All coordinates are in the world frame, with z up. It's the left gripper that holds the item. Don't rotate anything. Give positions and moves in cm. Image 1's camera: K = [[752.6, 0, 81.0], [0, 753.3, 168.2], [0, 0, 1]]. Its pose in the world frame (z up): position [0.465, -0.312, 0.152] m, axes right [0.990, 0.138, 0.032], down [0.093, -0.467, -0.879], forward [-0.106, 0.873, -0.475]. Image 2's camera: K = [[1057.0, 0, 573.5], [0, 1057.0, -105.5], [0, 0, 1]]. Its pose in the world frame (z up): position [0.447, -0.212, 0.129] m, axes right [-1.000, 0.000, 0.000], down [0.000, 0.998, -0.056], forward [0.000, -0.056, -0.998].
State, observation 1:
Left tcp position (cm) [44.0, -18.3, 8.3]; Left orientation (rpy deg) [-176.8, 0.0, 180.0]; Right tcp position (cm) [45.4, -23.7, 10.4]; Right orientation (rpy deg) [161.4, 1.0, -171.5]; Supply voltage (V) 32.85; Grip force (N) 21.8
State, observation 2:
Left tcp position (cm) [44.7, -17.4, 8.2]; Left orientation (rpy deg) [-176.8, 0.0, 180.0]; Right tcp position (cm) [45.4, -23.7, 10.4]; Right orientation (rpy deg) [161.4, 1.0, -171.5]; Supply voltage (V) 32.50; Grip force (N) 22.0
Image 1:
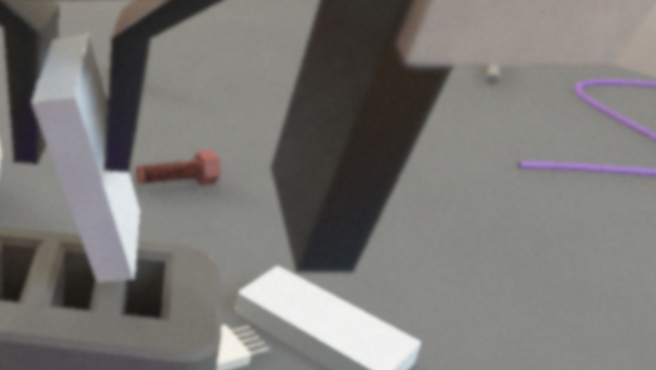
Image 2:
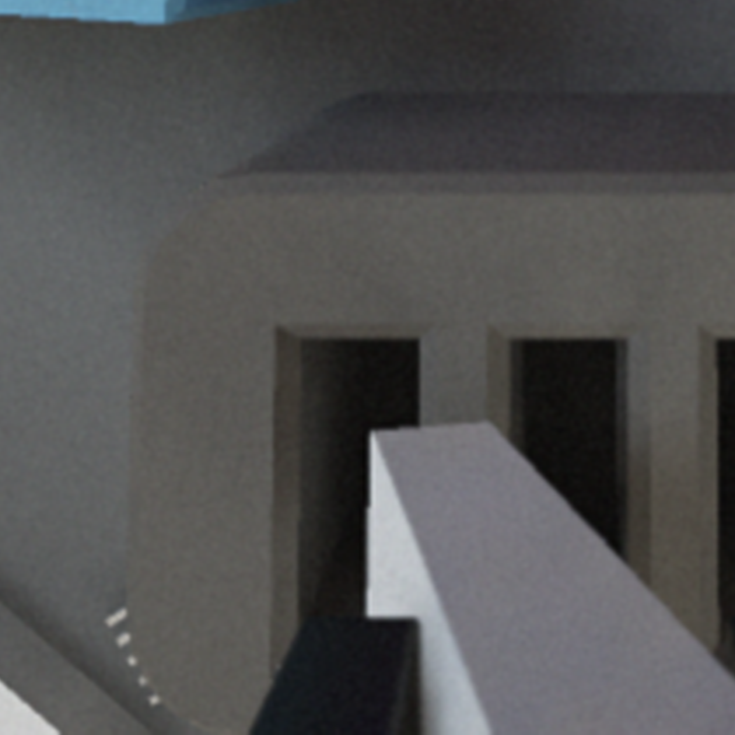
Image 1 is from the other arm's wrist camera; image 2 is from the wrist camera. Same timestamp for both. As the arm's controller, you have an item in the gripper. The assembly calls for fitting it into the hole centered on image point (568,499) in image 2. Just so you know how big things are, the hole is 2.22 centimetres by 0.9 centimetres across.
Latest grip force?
22.0 N
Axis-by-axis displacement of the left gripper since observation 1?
[0.7, 0.9, -0.1]
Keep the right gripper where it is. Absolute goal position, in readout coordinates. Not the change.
[45.4, -23.7, 10.4]
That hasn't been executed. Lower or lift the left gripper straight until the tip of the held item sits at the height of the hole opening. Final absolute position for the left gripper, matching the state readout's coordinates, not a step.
[44.7, -17.4, 7.5]
